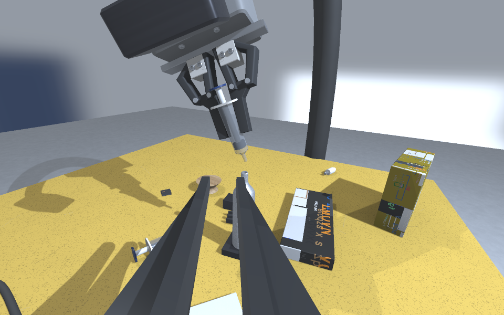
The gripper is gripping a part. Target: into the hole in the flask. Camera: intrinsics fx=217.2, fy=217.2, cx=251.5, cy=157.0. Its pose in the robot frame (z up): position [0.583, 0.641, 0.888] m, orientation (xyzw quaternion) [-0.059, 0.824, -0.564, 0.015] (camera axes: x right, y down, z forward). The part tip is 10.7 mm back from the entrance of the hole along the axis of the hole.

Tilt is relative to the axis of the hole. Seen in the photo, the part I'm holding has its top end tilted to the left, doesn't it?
Yes
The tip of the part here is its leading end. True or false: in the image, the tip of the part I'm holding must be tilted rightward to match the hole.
False
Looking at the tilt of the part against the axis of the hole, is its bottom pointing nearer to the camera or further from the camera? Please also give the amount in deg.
2 degrees nearer
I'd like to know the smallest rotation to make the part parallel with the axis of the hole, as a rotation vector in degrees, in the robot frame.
[1, -22, 0]
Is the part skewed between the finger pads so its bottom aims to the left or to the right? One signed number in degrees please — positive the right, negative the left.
0
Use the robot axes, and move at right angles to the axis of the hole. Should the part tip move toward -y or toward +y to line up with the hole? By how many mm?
Hard to tell from this view: somewhere between 1.0 mm -y and 9.0 mm +y. I'd look again from closer, or from another side.
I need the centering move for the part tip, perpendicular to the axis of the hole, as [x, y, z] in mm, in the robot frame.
[0.4, 3.1, 0.0]
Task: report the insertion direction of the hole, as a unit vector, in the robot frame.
[0.00, 0.00, -1.00]
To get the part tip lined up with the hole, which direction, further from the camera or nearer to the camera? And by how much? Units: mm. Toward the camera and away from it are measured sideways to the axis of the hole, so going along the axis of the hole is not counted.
Can't tell exactly from this view: probably between 9.0 mm nearer and 1.0 mm further. I'd look again from closer, or from another side.
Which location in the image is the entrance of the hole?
[244, 172]
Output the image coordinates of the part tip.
[245, 161]
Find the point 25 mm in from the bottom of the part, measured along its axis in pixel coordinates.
[236, 137]
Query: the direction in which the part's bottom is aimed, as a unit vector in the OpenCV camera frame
[0.33, 0.89, 0.31]
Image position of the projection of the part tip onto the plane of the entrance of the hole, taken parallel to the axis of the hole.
[245, 171]
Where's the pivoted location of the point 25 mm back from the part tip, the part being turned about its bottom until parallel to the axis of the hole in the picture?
[246, 136]
